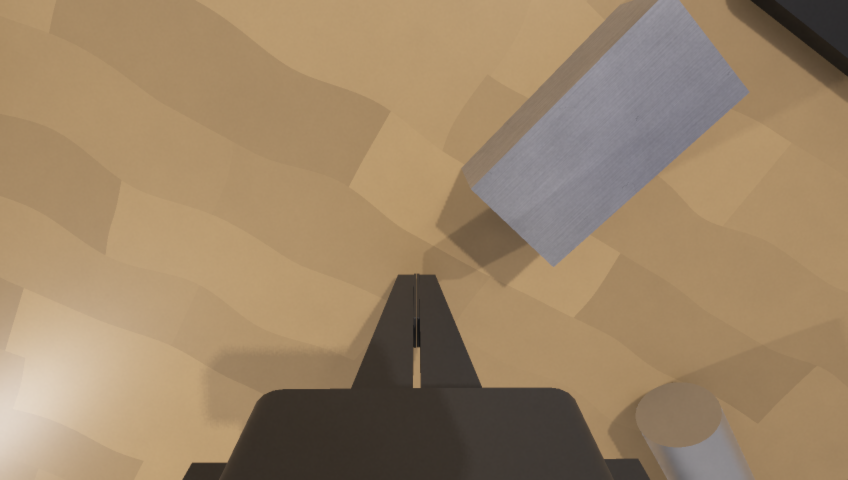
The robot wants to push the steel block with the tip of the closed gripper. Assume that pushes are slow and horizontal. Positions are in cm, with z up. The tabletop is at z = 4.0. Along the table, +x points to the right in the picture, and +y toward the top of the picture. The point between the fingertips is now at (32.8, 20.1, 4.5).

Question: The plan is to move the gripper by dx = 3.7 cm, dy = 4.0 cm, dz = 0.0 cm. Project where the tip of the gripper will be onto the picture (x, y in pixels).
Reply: (523, 182)

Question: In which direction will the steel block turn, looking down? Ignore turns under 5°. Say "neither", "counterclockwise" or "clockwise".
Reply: neither

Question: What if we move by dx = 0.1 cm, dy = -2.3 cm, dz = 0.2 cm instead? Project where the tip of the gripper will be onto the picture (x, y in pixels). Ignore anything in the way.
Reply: (419, 341)

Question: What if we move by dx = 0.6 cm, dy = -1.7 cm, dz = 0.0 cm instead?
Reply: (432, 324)

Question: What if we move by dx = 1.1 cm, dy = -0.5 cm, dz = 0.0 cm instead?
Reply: (444, 298)
